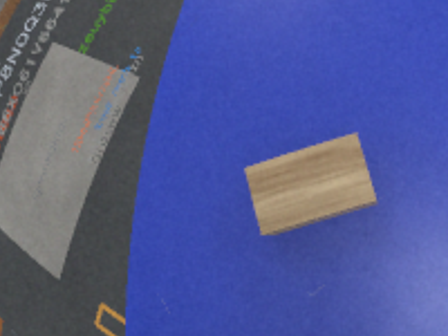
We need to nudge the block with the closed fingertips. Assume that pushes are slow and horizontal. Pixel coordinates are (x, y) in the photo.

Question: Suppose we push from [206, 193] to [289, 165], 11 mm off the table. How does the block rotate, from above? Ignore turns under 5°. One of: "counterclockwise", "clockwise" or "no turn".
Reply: clockwise
